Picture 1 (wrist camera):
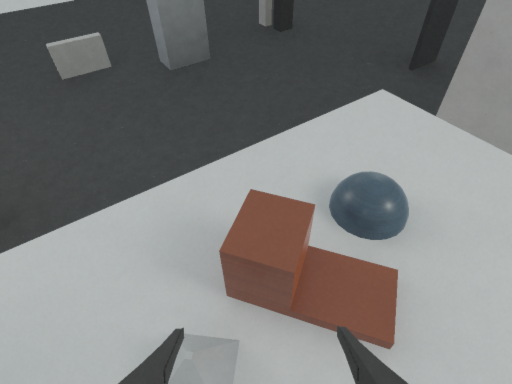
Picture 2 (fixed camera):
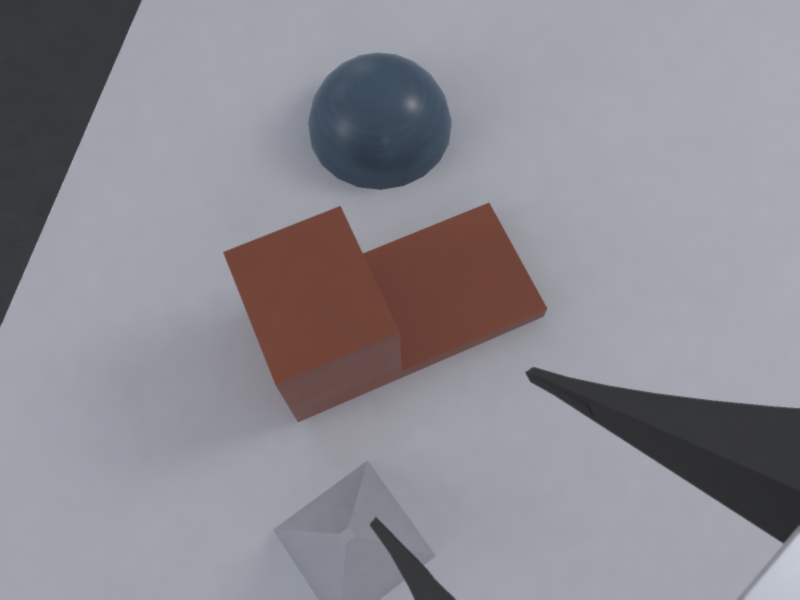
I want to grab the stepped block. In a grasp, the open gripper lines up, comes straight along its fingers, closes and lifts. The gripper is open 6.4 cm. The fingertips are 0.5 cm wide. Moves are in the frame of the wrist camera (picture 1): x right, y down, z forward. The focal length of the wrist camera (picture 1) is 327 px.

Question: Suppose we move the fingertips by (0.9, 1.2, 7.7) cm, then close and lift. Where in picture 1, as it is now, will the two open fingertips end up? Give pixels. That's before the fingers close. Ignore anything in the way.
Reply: (223, 300) and (321, 299)

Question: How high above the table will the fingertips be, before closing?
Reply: 3.3 cm

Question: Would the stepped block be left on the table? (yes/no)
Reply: yes
